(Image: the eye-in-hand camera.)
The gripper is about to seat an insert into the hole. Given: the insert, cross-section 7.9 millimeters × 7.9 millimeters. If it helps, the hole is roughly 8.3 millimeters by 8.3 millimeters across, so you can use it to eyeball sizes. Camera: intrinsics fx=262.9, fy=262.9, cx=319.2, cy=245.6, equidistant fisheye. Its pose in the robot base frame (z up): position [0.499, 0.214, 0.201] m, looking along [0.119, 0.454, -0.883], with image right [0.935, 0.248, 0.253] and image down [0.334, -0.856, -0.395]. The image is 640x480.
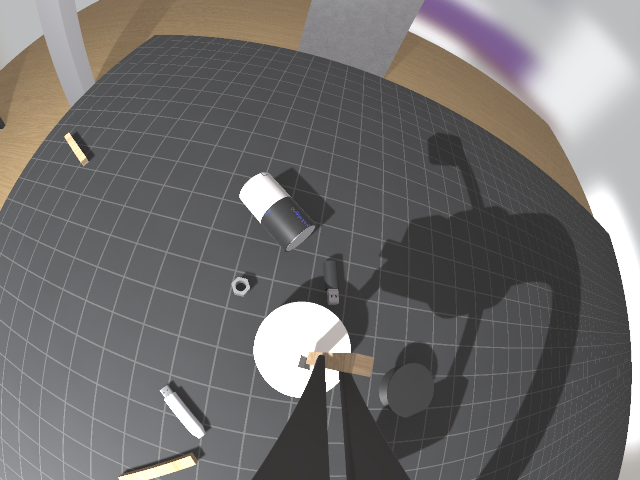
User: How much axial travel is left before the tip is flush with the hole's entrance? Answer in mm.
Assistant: Can't tell exactly when looking along the axis: roughly 4 to 23 mm. A look from the side would help.
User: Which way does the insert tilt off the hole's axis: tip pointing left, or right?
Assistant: Left
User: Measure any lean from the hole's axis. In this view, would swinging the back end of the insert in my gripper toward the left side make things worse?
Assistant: No
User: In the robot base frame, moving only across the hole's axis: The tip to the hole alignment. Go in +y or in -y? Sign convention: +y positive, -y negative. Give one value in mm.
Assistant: -3.2
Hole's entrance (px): [305, 362]
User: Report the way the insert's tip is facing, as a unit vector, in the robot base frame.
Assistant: [-0.04, 0.02, -1.00]
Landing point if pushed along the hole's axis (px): [310, 359]
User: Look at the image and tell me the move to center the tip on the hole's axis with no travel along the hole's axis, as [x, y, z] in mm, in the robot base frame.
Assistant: [-2.9, -3.2, 0.0]
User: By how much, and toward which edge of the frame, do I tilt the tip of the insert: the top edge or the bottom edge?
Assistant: 2° toward the bottom edge
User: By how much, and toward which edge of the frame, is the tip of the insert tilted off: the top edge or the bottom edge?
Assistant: 2° toward the top edge
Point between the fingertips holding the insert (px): [331, 360]
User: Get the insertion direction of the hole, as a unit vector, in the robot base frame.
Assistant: [0.00, 0.00, -1.00]
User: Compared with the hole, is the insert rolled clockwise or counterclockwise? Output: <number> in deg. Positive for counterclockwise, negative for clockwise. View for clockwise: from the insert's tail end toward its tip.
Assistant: 0
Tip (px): [313, 359]
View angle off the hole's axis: 12 deg
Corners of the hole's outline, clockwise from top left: [301, 354], [313, 358], [309, 370], [297, 366]
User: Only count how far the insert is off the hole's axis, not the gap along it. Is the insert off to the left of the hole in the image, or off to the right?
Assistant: It's off to the right.
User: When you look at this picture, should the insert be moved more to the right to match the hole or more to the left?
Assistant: left
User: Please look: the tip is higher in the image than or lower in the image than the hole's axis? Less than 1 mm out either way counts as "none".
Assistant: Higher
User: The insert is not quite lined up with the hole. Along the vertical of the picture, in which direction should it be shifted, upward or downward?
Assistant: Downward
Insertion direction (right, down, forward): [-0.25, 0.39, 0.88]
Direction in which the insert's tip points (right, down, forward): [-0.29, 0.36, 0.89]
